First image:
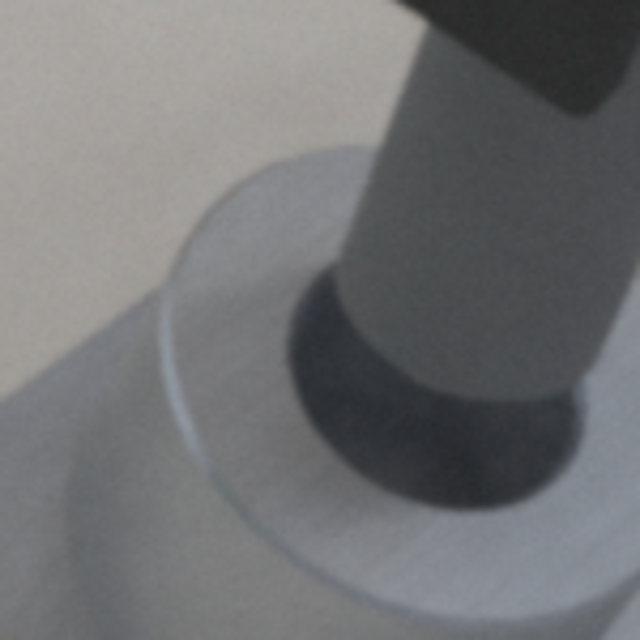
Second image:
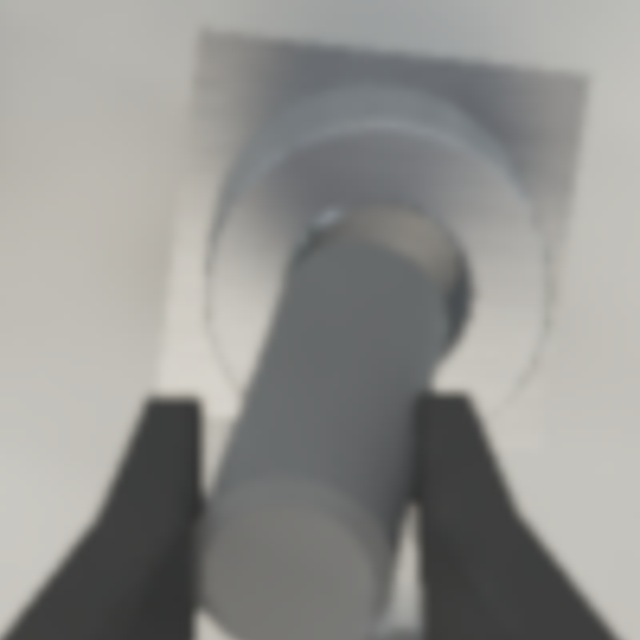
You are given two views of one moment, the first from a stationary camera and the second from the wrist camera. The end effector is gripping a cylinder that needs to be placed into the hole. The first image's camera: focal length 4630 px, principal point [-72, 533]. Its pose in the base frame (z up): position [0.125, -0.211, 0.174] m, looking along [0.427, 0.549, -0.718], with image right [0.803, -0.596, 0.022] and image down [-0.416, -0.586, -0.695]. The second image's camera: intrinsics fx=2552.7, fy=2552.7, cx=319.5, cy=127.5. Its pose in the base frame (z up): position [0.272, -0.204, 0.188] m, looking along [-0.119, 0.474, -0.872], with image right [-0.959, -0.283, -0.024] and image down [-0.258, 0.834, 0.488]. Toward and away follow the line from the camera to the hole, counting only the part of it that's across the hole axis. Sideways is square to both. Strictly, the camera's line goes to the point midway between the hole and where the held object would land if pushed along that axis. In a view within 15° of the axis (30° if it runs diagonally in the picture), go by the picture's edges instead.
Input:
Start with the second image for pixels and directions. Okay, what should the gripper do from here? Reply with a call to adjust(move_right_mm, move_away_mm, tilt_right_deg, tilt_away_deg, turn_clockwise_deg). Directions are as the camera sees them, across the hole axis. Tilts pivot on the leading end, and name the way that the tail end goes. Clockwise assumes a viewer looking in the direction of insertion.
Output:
adjust(1.4, -0.5, 9, -8, 0)
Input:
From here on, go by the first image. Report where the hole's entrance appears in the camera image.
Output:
[437, 375]
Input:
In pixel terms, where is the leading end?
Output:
[462, 319]
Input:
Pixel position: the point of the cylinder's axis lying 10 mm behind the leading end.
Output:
[527, 164]
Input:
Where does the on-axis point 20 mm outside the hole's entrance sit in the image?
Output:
[591, 134]
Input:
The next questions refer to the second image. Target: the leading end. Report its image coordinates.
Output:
[362, 312]
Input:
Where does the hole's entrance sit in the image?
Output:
[378, 295]
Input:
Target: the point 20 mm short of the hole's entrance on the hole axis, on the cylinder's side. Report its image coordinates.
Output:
[388, 368]
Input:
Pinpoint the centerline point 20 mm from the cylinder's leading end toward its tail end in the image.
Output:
[329, 430]
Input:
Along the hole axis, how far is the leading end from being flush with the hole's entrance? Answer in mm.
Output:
2.9 mm
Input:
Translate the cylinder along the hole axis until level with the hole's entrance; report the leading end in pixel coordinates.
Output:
[361, 303]
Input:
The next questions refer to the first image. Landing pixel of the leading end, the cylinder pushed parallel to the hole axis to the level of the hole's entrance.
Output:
[442, 351]
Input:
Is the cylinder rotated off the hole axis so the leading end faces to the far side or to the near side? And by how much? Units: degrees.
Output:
near side, 10°
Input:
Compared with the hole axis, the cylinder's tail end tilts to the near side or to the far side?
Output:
far side
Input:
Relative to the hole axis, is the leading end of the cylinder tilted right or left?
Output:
right
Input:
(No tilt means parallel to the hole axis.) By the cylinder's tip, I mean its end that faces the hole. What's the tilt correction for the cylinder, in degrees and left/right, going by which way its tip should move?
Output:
8° left
